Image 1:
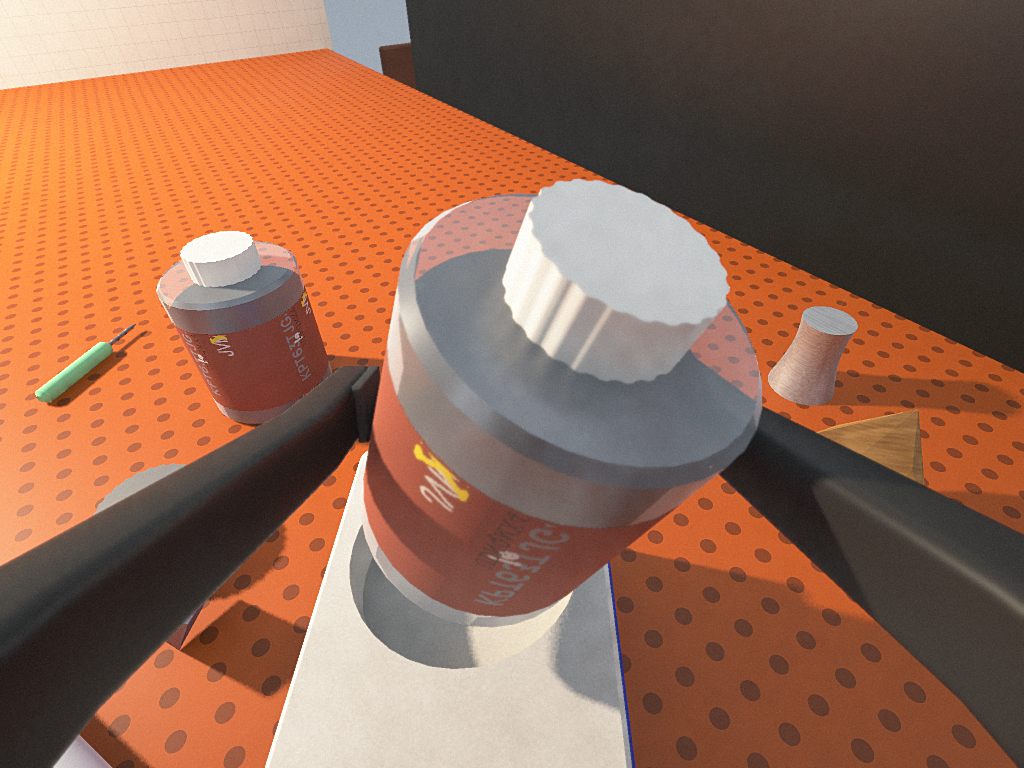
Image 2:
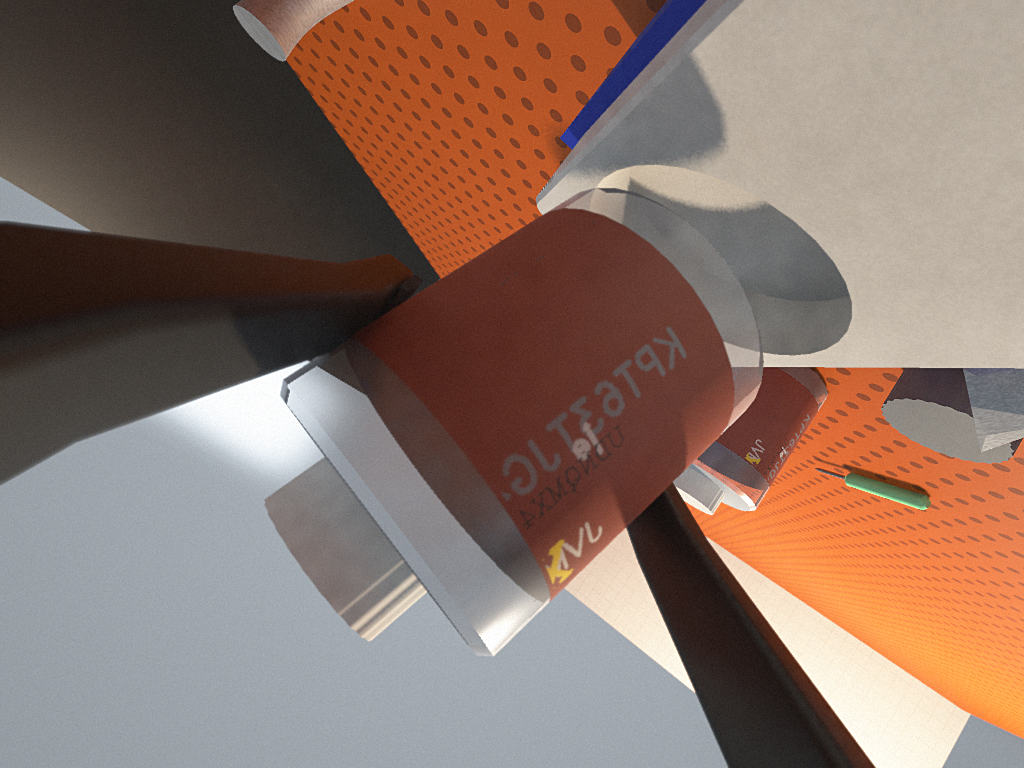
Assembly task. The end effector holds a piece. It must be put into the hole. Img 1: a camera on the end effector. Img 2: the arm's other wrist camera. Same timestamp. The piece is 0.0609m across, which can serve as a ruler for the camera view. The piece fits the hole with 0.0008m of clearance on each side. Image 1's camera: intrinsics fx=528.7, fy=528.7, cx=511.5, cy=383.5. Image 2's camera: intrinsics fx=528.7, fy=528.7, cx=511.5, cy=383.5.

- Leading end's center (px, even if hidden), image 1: (481, 503)
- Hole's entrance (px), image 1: (465, 547)
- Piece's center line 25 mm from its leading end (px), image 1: (508, 456)
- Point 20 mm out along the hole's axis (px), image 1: (459, 504)
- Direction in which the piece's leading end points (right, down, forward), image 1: [-0.29, 0.60, 0.75]
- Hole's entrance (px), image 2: (704, 271)
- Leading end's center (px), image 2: (644, 312)
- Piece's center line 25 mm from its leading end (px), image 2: (565, 374)
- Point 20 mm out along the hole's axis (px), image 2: (656, 341)
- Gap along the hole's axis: 15.5 mm
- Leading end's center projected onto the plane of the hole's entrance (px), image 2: (680, 260)
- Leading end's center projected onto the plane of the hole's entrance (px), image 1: (484, 536)

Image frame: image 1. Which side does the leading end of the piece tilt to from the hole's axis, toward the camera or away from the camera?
Away

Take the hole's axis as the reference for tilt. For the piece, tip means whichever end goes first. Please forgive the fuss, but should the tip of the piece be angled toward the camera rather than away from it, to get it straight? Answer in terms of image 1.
Yes

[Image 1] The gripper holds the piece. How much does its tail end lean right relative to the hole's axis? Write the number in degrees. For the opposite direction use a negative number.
16

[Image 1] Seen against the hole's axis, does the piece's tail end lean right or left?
Right

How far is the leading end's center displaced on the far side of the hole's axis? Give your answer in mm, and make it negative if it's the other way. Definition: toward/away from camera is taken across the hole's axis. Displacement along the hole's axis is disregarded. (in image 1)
2.5

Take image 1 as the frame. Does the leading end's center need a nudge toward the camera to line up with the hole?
Yes

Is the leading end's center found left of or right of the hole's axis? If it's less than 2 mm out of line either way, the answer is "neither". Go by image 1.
Right

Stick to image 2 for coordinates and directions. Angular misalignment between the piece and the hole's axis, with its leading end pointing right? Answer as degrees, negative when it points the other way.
14

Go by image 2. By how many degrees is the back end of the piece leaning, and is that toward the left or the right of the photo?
14°, toward the left.
